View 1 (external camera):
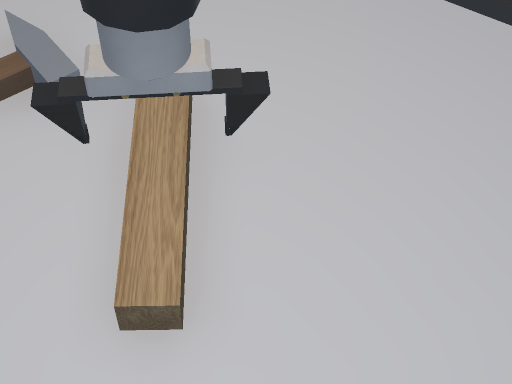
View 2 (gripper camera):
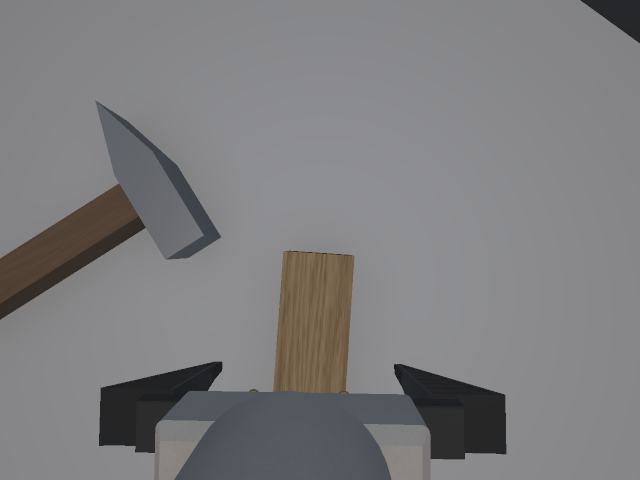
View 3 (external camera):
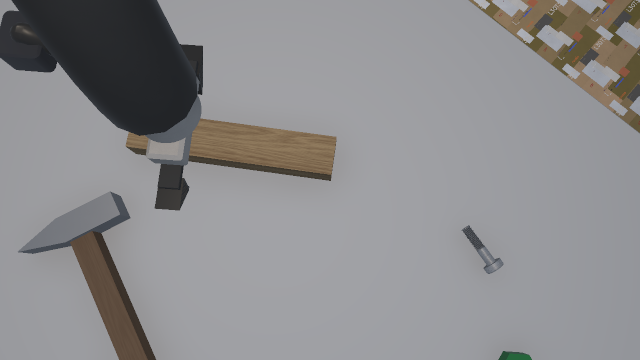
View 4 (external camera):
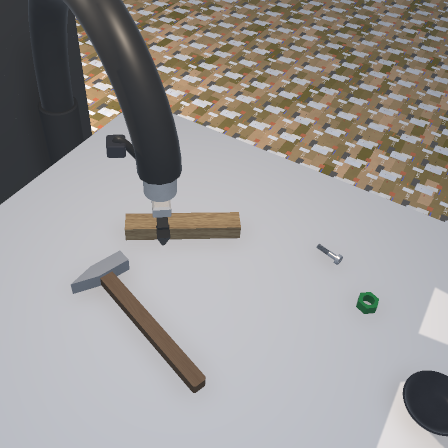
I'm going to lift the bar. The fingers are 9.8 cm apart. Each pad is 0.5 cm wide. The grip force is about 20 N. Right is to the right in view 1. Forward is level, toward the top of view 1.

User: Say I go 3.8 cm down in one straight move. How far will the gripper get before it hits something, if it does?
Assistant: About 2.5 cm
